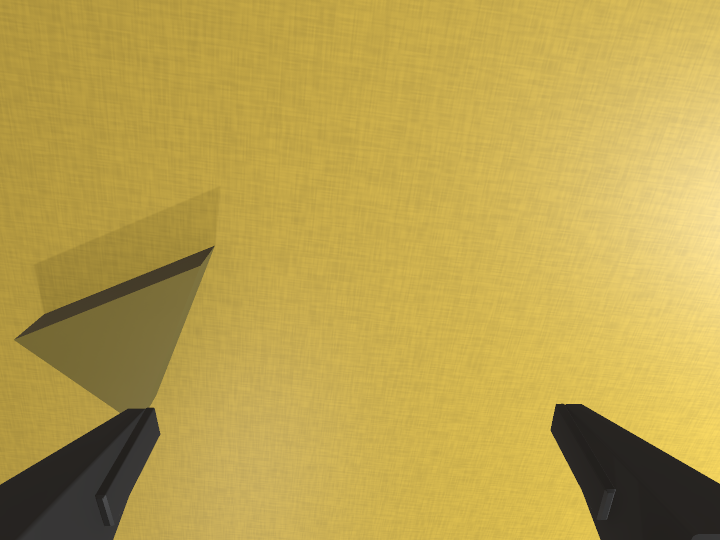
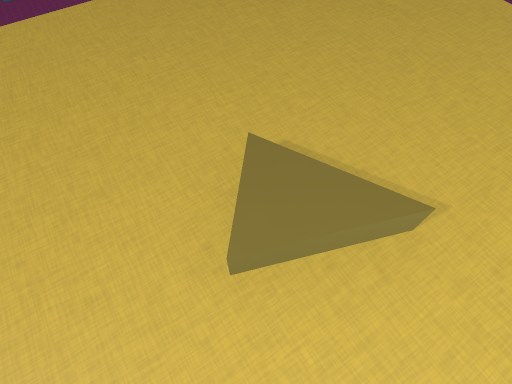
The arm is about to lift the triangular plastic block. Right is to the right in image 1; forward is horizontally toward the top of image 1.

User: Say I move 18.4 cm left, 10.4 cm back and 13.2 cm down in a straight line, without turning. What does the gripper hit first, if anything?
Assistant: The triangular plastic block
